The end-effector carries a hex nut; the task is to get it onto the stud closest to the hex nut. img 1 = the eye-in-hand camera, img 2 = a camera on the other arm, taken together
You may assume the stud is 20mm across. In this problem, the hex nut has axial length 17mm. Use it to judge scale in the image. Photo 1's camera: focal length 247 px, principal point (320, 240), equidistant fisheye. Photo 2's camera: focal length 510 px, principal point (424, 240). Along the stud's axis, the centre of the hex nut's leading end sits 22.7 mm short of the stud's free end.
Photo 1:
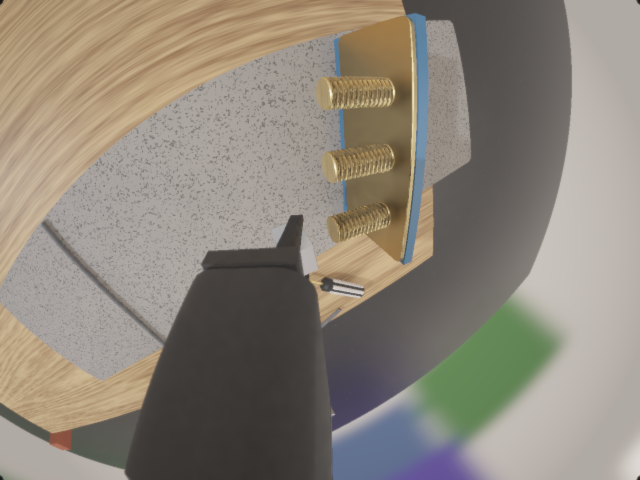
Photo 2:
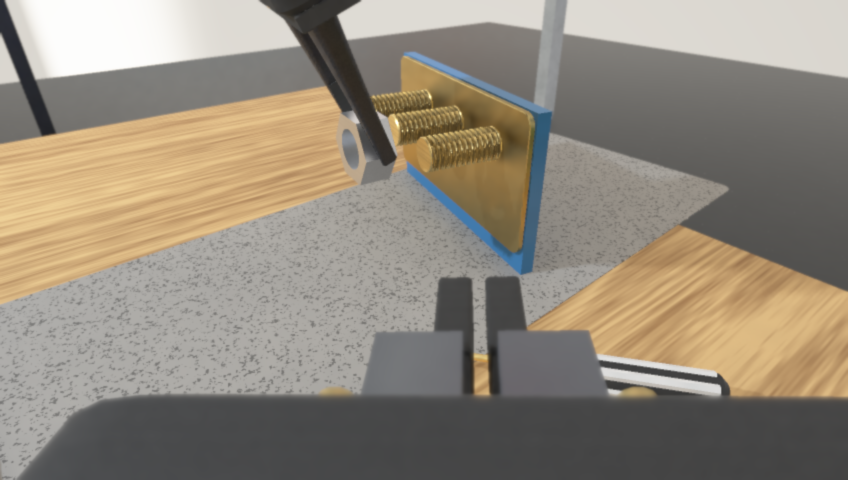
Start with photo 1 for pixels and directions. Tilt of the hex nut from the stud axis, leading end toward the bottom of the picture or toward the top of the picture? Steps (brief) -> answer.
Leading end at (305, 243)
10 mm back along its center line: (290, 249)
If it were straight, that would be at (290, 248)
The difference has a component of 1.4 px toward the bottom of the picture
At about 1.64 px/mm, that's 1.4 / 1.64 = 0.9 mm
Its rear end leans asin(0.9 / 10) = 5° that way, so its leading end points toward the top of the picture
Answer: Up
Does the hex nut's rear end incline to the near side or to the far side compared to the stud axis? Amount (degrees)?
Far side, 4°
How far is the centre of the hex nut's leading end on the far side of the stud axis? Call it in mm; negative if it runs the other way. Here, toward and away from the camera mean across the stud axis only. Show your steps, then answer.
Photo 1: leading end at (305, 243), stud at (332, 230)
Photo 2: leading end at (380, 143), stud at (423, 155)
Let g be the gap along the axis, d the offset away from photo 1's camera, and s the offset downward in photo 1
s ≈ 3.0 mm
In photo 1 it looks 17.9 mm out along the axis: 0.94 g + 0.35 d = 17.9
In photo 2 it looks -9.7 mm across the axis (down is positive): 0.98 d - 0.21 s = -9.7
Solving: g = 22.5 mm, d = -9.3 mm
Answer: -9.3
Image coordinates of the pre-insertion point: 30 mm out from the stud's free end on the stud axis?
(290, 243)
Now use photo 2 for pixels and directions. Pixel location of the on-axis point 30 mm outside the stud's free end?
(370, 164)
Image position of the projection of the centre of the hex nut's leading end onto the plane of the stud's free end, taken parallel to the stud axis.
(421, 136)
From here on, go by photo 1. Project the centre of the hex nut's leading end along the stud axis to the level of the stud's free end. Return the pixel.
(338, 232)
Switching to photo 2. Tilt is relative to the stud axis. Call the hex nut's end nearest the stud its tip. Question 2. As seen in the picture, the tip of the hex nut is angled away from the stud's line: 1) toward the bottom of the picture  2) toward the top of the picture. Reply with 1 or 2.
2
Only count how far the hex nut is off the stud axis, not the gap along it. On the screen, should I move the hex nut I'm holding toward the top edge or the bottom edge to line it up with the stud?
bottom
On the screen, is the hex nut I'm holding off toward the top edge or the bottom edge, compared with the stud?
top
